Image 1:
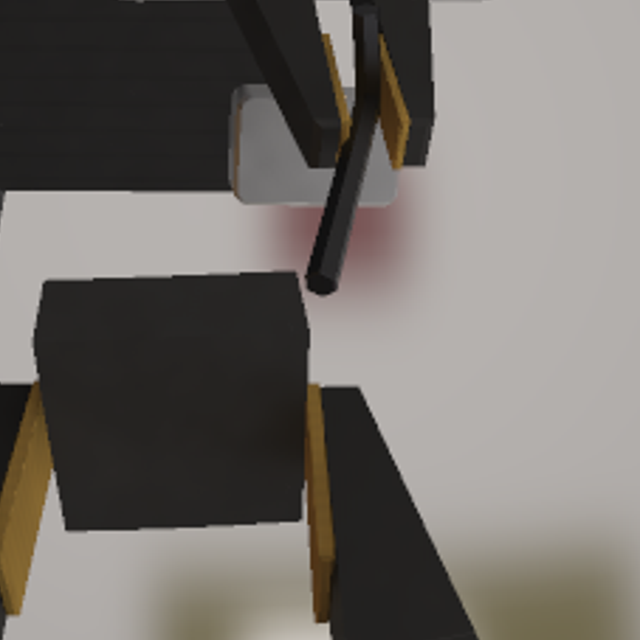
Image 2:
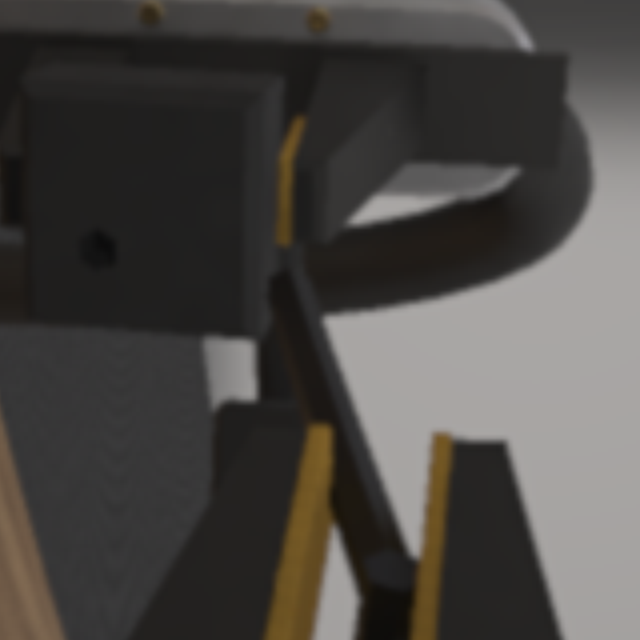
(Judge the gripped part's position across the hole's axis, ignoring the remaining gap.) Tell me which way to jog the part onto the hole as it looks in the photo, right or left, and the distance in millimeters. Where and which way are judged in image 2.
Left, 28.6 millimeters
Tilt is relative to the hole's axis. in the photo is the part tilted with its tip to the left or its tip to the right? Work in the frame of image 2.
left
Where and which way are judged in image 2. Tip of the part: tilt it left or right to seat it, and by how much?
Right by 17°
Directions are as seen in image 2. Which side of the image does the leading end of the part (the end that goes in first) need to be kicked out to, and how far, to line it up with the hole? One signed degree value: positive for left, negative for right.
-17°
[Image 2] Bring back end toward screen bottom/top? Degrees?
Toward screen top, 10°
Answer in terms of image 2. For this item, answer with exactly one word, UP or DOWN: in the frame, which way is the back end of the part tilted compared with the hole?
DOWN
